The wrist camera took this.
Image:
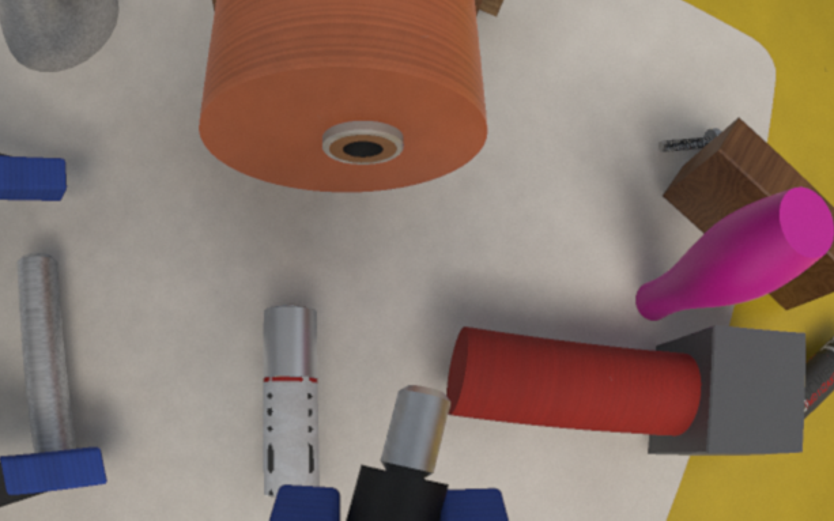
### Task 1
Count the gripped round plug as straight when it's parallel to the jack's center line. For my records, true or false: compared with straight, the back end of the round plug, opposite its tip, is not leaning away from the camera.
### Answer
True
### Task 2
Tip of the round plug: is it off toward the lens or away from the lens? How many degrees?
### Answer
Away from the lens, 4.3°
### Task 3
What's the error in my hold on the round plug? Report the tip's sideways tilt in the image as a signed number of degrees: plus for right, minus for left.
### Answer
14.9°
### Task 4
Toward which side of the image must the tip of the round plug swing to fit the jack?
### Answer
Left
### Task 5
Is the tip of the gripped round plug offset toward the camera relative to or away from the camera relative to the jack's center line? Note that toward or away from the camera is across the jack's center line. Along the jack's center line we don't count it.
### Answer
toward
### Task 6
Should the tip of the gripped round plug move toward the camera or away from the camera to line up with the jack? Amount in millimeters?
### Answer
away, 20.8 mm
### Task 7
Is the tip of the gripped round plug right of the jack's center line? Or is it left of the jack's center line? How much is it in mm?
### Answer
right, 10.5 mm
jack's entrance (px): (363, 149)
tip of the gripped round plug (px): (426, 389)
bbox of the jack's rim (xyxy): [342, 140, 383, 157]
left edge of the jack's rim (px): (342, 149)
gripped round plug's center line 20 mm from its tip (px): (395, 511)
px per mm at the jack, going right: 4.8
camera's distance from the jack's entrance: 13.8 cm
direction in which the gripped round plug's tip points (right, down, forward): [0.24, -0.83, 0.51]
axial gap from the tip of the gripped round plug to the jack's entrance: 50.9 mm
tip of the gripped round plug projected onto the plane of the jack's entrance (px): (416, 101)
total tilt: 15.5°
